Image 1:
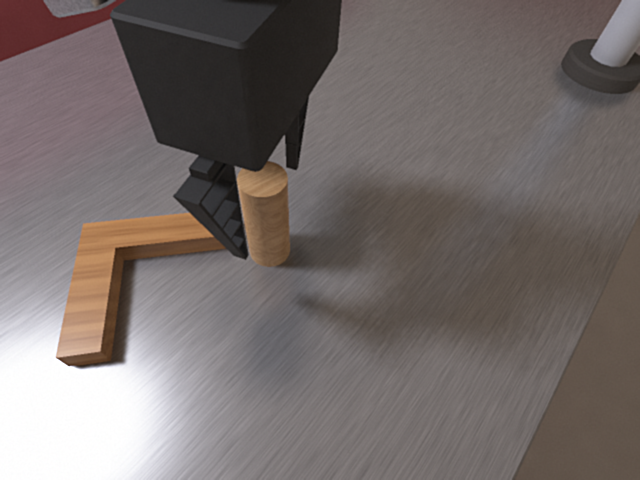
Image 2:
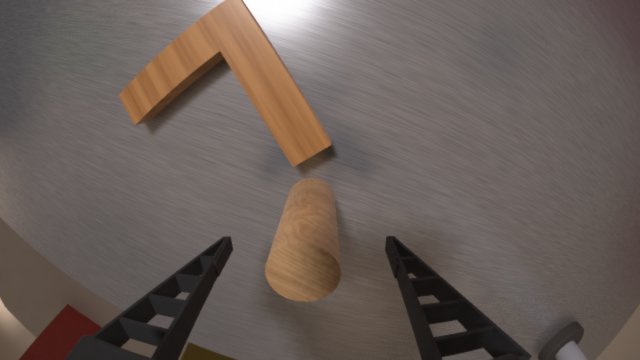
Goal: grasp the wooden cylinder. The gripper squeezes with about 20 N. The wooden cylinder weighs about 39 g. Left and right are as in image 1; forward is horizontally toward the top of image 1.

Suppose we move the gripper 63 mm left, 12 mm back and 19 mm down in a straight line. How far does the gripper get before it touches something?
All the way
